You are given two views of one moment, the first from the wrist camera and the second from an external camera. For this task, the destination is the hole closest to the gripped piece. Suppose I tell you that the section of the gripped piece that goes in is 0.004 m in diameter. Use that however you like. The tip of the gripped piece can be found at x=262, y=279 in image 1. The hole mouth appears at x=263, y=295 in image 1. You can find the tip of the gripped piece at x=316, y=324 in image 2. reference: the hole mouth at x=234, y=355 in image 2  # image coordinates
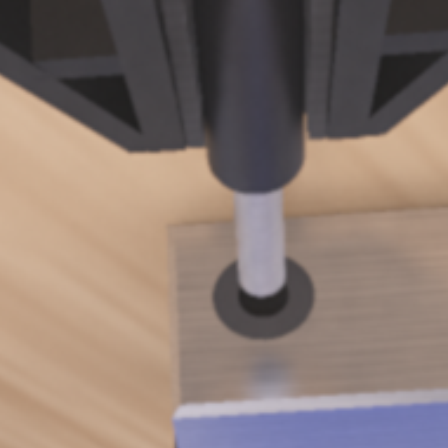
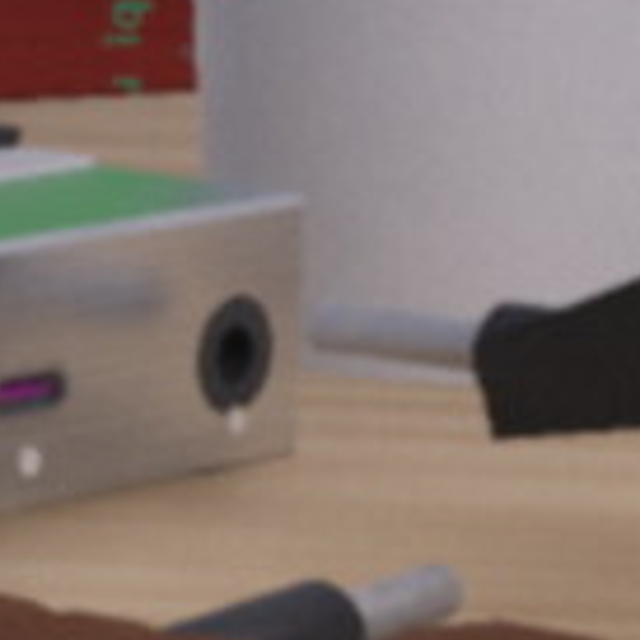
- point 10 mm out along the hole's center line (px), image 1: x=259, y=234
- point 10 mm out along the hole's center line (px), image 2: x=335, y=370
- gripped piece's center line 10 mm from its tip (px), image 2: x=418, y=338
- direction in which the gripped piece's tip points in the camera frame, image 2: [-0.72, -0.18, 0.67]
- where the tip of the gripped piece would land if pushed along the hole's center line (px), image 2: x=235, y=312
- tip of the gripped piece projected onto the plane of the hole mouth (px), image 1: x=265, y=327
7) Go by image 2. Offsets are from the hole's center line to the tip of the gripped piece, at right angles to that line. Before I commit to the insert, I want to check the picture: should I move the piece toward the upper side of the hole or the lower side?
Move it toward the lower side in the picture.
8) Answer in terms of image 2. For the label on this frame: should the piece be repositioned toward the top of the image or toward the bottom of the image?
Bottom
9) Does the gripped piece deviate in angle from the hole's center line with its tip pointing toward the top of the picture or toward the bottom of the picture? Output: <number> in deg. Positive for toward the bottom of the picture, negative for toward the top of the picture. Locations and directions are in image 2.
0.2
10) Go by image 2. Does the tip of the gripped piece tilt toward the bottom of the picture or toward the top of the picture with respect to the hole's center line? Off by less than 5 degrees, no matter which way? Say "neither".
neither
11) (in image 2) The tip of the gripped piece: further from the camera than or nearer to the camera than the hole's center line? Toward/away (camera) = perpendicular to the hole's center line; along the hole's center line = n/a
nearer
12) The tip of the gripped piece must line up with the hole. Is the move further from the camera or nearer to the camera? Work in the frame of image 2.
further
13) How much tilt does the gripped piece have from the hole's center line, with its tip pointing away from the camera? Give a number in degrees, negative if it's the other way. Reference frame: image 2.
0.4
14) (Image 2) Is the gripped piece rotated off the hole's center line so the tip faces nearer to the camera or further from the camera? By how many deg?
0.4 degrees further
